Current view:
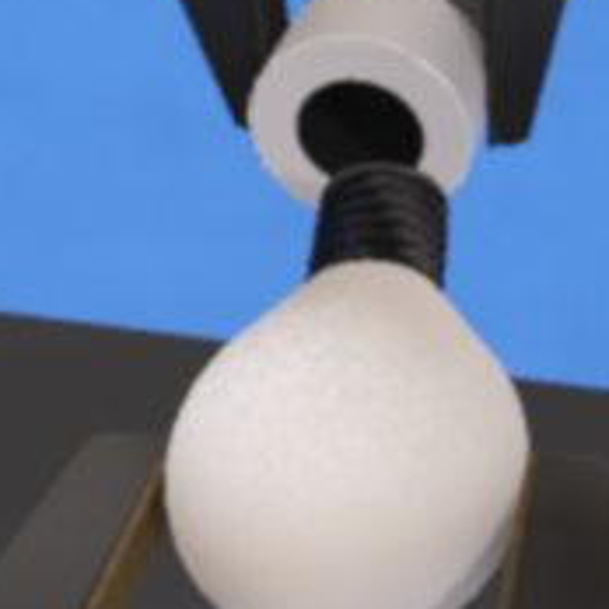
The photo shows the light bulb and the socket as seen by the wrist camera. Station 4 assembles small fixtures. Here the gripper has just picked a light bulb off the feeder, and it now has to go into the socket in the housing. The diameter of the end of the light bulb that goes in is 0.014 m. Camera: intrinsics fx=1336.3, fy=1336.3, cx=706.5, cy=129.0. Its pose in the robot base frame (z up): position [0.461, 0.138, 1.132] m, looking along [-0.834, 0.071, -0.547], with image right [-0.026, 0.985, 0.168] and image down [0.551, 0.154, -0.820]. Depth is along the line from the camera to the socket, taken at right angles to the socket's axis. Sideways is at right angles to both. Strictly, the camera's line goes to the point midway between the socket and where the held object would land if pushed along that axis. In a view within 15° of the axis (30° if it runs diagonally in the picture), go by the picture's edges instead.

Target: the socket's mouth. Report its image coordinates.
(360, 135)

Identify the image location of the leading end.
(385, 202)

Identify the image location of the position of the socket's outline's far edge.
(340, 183)

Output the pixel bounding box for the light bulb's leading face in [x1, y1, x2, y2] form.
[321, 159, 448, 242]

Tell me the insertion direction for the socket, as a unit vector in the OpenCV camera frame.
[0.02, -0.53, 0.85]

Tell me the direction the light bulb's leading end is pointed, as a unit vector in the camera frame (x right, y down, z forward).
[-0.08, -0.70, 0.71]

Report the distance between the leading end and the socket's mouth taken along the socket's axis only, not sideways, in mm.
12.0 mm

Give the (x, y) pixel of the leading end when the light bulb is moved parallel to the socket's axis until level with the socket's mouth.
(409, 142)

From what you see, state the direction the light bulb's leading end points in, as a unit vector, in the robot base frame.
[-0.97, -0.14, 0.18]

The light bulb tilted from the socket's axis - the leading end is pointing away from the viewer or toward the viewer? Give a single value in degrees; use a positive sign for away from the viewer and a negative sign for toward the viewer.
-9

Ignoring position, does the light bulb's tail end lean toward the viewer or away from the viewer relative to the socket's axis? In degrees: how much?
away, 9°

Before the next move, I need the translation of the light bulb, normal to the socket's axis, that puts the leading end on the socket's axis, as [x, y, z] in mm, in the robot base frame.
[0.0, -5.6, -0.1]

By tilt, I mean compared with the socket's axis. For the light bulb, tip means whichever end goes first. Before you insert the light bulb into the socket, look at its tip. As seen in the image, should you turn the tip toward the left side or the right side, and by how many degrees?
The right side, 11 degrees

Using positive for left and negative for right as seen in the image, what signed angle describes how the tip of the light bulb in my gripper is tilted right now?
11°

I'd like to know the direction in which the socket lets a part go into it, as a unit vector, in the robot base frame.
[-1.00, 0.00, -0.03]

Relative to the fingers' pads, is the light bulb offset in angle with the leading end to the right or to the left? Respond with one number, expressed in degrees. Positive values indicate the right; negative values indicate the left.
-6
